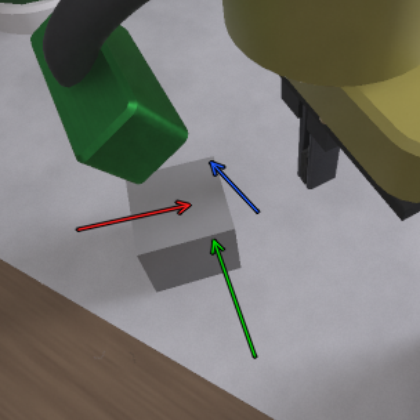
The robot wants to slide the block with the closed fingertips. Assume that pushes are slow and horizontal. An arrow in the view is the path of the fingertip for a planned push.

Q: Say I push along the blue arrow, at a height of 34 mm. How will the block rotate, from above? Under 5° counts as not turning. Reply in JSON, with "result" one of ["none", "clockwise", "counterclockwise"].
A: {"result": "counterclockwise"}
